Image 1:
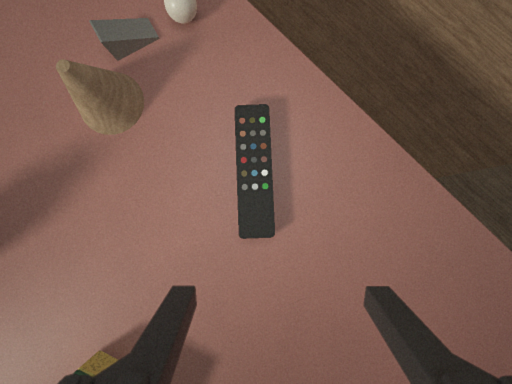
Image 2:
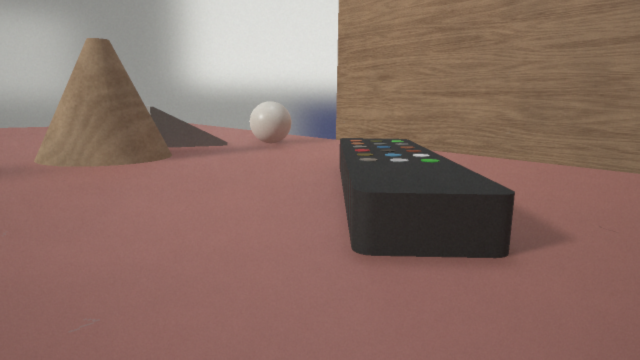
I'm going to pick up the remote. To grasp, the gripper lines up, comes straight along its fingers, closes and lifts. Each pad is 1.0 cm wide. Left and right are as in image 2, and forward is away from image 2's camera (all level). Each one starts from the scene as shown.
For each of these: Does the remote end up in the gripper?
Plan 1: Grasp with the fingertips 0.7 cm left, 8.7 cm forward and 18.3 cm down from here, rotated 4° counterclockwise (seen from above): Yes
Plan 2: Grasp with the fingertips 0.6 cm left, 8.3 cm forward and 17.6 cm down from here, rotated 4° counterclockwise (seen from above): Yes
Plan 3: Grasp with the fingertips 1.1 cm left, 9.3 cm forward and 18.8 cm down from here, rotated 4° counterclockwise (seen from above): Yes
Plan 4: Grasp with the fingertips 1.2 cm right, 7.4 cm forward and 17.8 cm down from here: No
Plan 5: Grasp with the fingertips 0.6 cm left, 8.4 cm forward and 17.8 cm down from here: Yes
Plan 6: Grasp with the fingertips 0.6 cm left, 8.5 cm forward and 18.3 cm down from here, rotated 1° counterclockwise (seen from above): Yes
